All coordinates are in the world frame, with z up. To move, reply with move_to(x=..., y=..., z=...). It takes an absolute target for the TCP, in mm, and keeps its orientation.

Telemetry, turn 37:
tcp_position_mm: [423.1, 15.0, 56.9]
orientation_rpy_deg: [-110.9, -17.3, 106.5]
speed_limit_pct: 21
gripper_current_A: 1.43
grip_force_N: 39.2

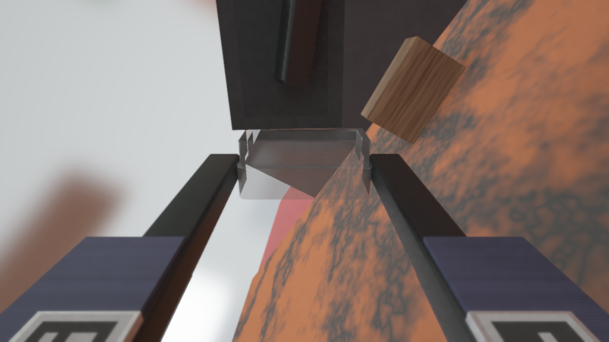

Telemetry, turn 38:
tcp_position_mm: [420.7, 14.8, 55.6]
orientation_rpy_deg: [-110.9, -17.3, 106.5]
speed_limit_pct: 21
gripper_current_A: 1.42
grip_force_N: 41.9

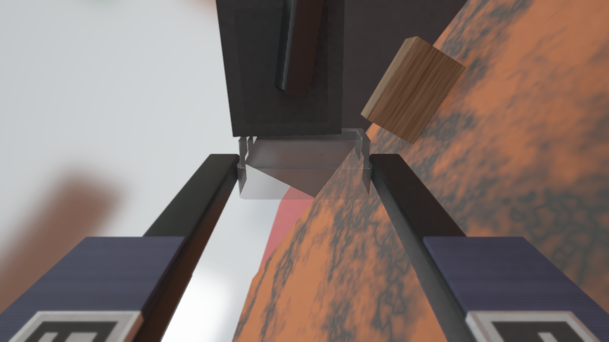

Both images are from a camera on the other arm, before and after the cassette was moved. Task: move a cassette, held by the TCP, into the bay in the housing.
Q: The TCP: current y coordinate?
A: 14.8 mm
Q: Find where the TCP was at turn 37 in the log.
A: [423.1, 15.0, 56.9]
